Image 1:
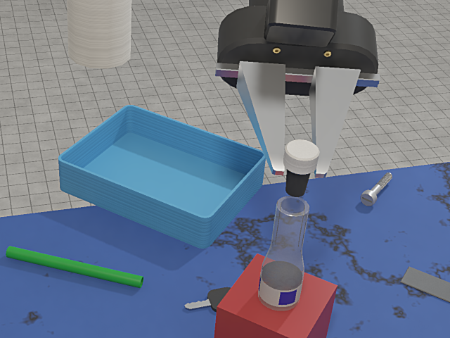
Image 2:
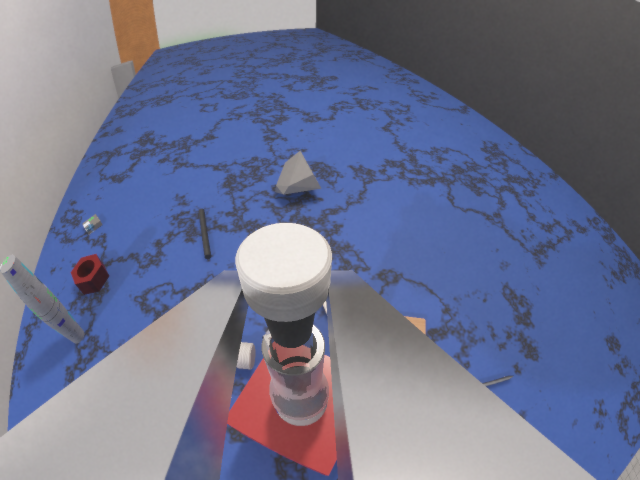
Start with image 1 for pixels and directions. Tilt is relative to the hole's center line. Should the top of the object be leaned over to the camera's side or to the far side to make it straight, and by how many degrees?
To the far side, 3 degrees.
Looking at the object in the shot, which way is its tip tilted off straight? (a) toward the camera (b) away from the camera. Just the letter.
b
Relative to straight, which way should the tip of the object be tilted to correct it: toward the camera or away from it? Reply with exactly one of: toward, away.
toward
